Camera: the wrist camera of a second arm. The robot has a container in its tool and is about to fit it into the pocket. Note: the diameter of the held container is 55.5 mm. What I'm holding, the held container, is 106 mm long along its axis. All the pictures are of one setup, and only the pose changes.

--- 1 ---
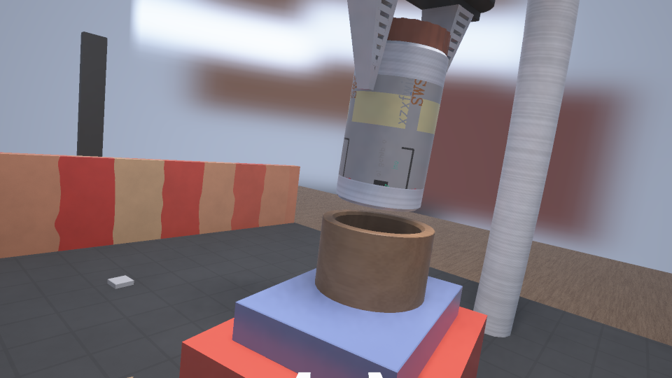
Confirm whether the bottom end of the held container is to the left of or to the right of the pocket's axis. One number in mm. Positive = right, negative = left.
-2.3
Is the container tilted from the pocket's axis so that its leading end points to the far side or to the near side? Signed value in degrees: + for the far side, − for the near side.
2
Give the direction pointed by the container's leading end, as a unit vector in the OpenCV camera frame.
[-0.15, 0.98, 0.16]

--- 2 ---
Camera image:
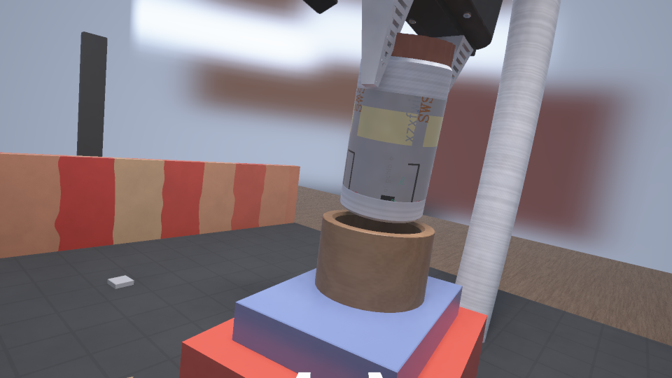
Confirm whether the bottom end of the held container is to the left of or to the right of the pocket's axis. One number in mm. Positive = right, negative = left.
0.3
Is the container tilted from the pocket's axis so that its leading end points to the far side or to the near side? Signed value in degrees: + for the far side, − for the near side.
8
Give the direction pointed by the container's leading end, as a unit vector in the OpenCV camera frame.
[-0.14, 0.96, 0.26]

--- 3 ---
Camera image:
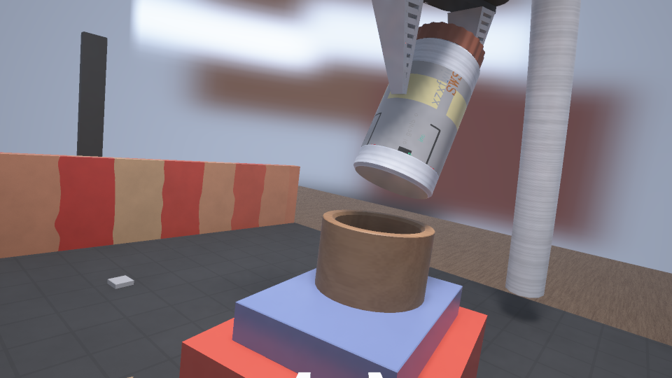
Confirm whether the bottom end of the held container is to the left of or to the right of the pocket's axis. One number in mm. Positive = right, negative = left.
4.6
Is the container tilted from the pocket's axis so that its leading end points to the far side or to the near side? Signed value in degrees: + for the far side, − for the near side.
-18
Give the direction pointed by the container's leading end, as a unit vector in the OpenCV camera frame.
[-0.40, 0.90, -0.15]

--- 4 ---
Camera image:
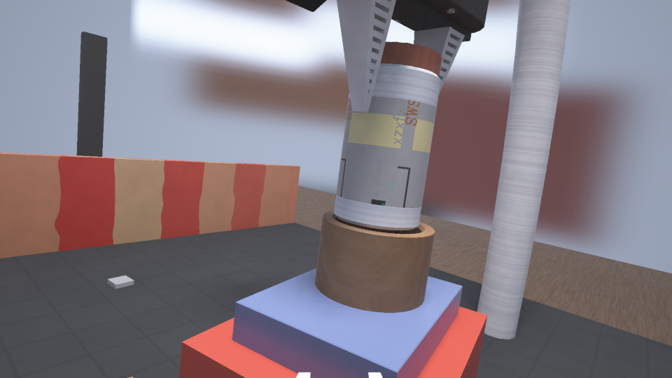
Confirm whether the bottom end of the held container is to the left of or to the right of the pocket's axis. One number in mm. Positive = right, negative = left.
-1.7
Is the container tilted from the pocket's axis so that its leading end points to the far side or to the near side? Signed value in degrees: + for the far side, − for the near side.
-1
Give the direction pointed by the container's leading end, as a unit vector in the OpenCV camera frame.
[-0.13, 0.99, 0.10]

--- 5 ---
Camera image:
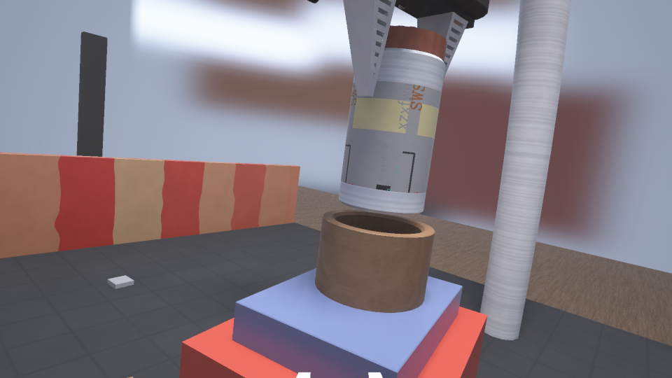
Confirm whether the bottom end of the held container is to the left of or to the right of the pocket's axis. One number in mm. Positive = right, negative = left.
0.0
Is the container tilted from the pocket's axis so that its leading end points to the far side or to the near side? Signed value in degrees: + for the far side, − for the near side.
0
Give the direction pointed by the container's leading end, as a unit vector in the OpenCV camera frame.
[-0.12, 0.99, 0.12]

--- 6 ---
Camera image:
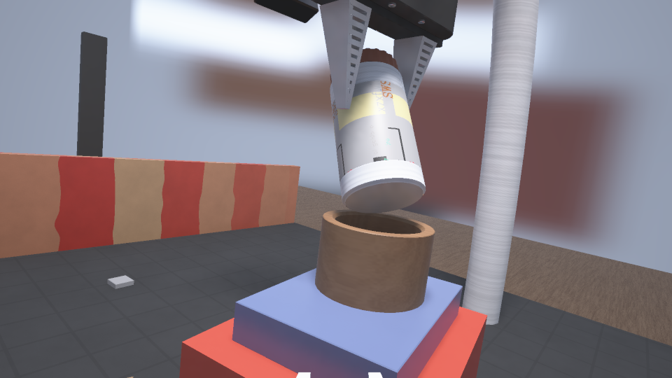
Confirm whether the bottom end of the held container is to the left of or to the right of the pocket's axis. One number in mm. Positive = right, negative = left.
1.8
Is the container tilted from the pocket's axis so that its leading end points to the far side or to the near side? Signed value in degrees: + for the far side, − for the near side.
-30
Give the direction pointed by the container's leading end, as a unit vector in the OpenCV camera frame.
[0.09, 0.91, -0.41]

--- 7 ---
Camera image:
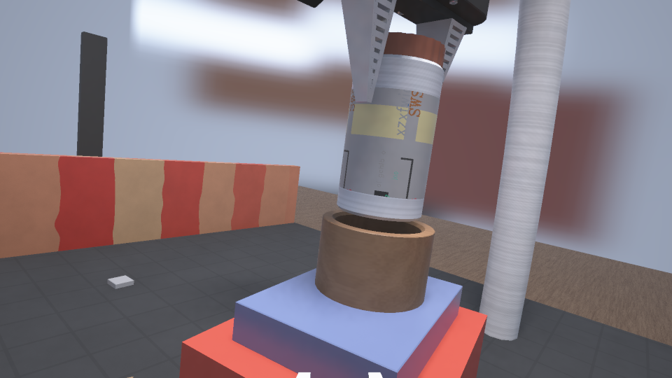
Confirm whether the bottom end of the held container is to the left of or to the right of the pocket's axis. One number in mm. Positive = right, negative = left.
-0.8
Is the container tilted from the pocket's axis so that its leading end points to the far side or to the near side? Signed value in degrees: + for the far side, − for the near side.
0
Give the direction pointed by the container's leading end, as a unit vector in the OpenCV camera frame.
[-0.13, 0.98, 0.12]

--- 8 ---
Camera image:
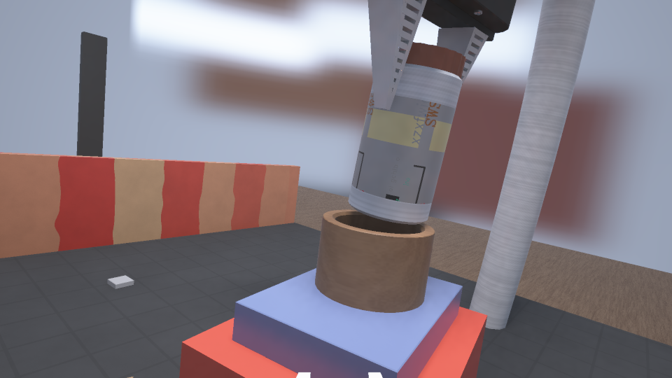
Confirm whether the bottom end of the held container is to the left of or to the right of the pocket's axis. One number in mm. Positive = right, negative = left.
5.0
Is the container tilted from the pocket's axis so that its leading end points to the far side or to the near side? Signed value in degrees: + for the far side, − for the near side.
4
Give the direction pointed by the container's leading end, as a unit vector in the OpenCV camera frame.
[-0.19, 0.96, 0.19]
